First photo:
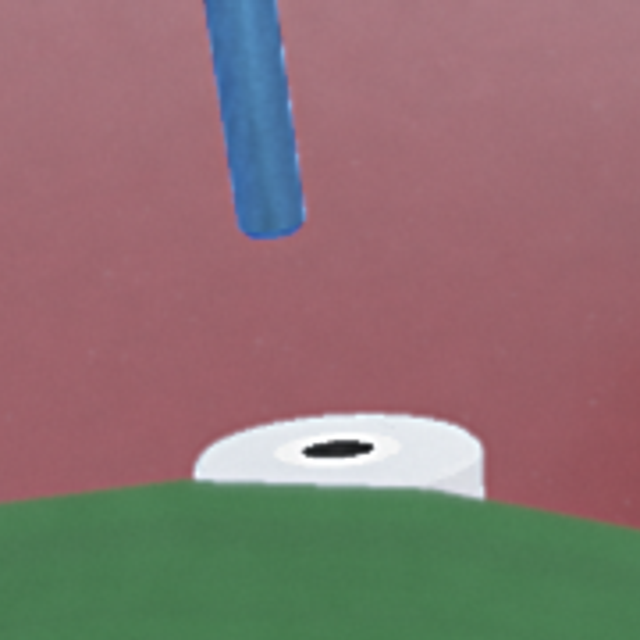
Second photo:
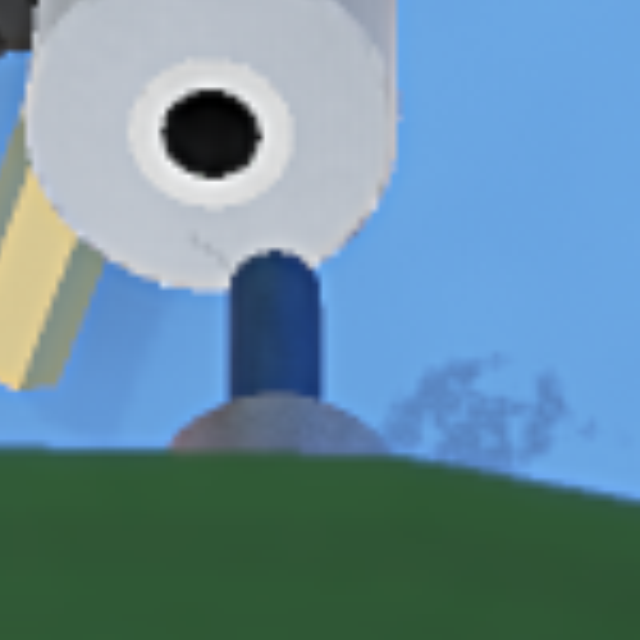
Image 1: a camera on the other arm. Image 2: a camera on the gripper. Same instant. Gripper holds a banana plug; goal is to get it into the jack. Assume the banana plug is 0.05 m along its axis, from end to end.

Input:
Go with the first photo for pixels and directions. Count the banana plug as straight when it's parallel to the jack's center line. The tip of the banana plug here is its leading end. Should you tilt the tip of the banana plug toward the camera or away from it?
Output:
toward
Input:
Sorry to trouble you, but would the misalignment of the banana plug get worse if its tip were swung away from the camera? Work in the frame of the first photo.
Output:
Yes
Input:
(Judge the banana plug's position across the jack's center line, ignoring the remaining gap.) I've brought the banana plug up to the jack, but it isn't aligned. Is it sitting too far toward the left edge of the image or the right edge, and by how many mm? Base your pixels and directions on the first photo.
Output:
The left edge, 3 mm
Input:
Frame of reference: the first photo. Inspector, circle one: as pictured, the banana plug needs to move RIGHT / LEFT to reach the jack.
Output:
Right
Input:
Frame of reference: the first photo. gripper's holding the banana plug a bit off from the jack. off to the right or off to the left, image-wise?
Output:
to the left
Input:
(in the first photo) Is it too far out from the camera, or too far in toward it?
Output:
Too far out from the camera, 1 mm.
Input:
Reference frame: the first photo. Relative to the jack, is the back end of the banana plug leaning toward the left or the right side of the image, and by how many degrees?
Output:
Toward the left side, 4 degrees
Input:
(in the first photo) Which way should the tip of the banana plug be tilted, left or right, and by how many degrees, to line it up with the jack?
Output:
Left, 4 degrees
